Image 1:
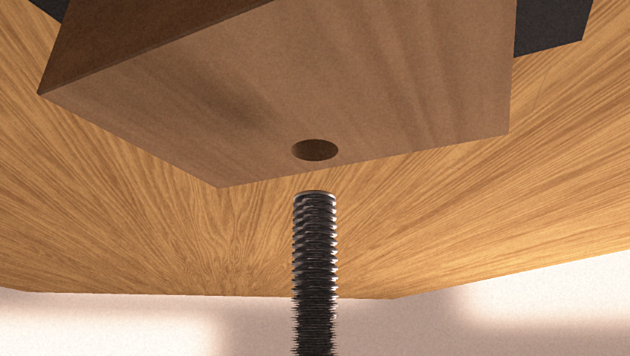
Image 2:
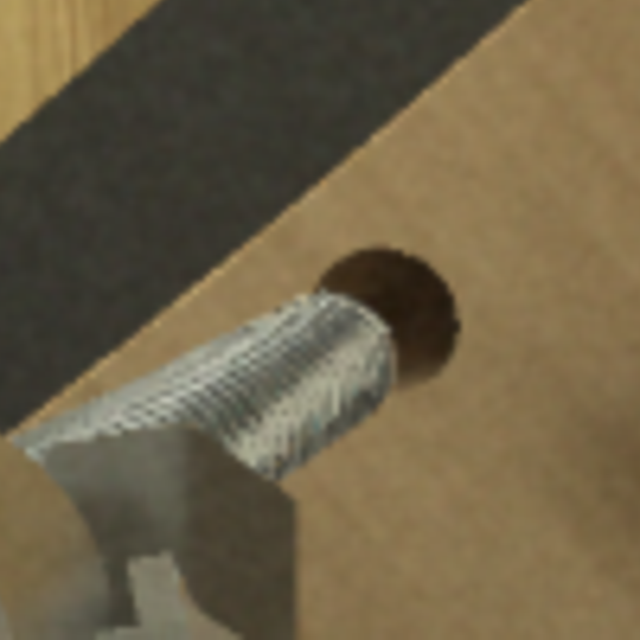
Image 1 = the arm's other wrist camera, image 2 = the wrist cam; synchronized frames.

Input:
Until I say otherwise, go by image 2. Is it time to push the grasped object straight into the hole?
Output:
Yes. It's lined up and straight, so guide it straight in.
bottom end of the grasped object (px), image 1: (314, 196)
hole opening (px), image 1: (314, 150)
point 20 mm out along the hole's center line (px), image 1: (314, 232)
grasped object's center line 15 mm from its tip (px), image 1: (314, 264)
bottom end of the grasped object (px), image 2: (329, 359)
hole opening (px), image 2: (383, 321)
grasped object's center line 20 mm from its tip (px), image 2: (215, 428)
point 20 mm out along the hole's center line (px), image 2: (285, 382)
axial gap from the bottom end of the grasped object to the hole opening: 12 mm
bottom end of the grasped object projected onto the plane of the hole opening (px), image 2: (383, 324)
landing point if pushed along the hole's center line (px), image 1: (314, 150)
